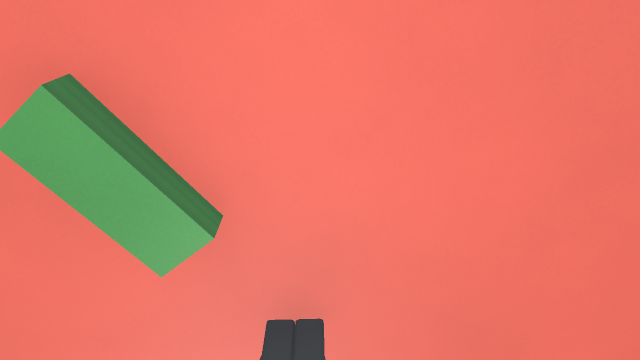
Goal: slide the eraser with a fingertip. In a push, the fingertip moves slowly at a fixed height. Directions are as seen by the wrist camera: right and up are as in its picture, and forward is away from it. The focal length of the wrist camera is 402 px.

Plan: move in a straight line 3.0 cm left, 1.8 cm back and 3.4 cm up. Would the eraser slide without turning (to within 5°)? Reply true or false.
true

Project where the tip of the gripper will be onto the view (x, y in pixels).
[178, 226]
